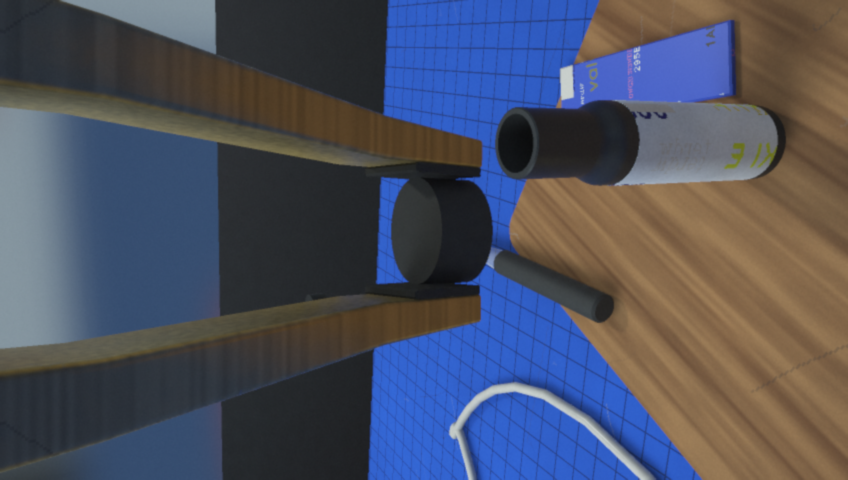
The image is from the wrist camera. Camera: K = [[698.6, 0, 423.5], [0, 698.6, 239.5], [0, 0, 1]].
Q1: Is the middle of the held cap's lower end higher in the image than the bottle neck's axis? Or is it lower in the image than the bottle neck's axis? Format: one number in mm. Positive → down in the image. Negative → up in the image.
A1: 18.6
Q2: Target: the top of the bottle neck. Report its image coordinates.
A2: (515, 143)
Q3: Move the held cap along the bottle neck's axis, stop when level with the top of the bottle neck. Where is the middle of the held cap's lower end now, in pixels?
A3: (563, 223)
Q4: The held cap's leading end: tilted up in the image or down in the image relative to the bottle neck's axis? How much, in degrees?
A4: Down, 4°
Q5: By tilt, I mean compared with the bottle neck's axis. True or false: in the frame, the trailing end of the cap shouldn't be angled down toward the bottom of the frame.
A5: False
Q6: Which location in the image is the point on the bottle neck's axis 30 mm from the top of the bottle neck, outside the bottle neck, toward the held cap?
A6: (403, 144)
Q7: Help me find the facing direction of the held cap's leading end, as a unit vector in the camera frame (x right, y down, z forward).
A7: [0.87, 0.00, 0.49]
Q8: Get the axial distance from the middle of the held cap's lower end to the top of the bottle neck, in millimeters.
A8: 25.8 mm
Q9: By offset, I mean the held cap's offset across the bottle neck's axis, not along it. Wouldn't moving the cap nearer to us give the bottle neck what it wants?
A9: No
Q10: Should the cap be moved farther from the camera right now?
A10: Yes
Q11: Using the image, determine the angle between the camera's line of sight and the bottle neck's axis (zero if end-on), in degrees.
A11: 53°
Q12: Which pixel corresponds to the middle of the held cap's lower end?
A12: (464, 231)
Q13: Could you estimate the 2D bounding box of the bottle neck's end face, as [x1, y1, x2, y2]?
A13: [494, 107, 537, 179]
